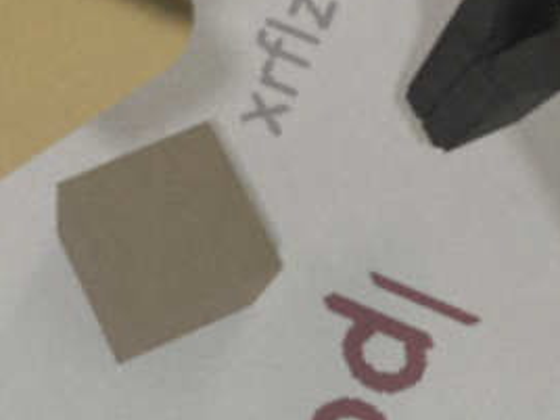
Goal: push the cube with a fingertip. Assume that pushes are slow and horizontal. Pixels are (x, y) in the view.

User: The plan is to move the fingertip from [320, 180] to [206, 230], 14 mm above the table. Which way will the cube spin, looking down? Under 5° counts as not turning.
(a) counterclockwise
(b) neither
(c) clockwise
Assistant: b
